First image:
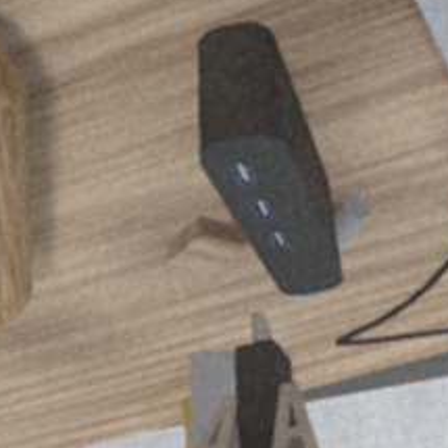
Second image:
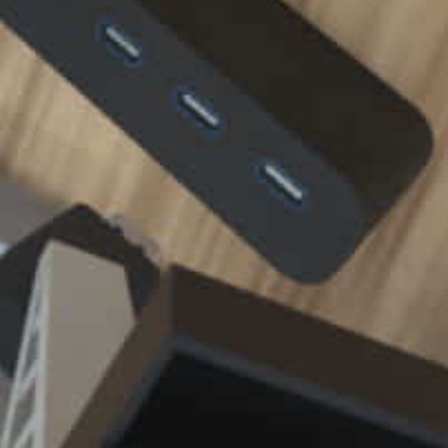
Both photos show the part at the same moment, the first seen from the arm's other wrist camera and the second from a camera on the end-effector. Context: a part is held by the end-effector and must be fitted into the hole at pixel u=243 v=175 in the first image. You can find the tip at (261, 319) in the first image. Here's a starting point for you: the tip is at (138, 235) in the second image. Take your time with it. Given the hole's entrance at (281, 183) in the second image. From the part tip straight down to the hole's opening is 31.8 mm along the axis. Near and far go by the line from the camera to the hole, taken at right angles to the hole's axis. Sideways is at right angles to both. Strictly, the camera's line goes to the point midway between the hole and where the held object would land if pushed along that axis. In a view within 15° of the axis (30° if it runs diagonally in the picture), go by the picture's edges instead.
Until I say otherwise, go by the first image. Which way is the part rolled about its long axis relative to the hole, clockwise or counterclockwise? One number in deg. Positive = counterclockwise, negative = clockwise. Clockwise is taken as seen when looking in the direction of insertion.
2
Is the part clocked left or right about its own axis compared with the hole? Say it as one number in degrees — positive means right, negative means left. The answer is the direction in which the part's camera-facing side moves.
-2
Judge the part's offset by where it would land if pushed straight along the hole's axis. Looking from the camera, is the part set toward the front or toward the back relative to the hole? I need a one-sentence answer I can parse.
It is set toward the back.
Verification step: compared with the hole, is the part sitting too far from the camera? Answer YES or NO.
YES
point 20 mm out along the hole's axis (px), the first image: (248, 254)
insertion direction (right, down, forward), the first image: [-0.15, -0.77, 0.62]
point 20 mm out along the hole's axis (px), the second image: (221, 236)
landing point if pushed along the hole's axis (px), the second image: (245, 153)
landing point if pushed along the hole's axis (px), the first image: (252, 190)
